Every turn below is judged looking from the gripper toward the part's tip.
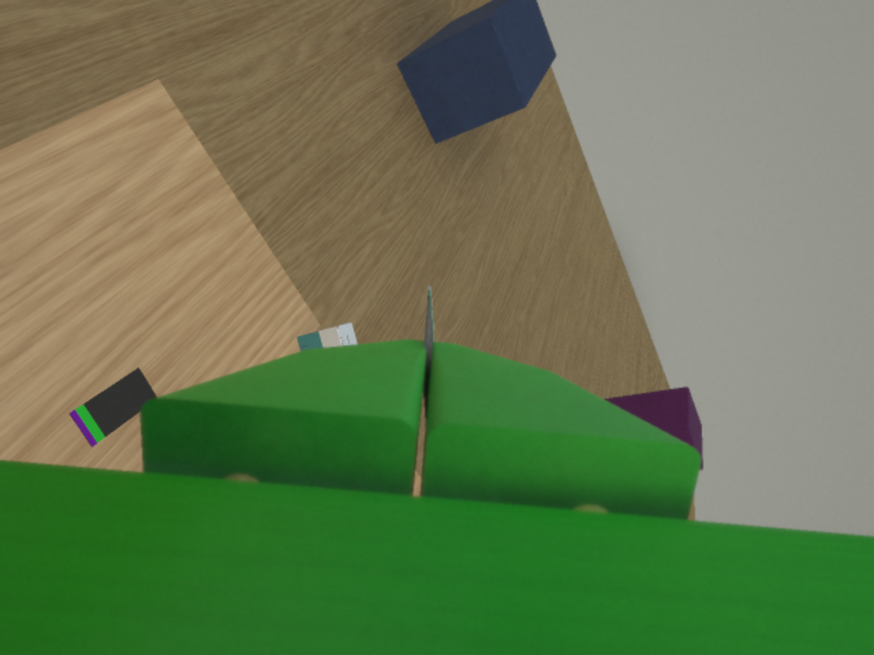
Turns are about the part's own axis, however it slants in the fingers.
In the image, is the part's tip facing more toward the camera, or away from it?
Away

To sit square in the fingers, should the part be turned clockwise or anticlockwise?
Clockwise
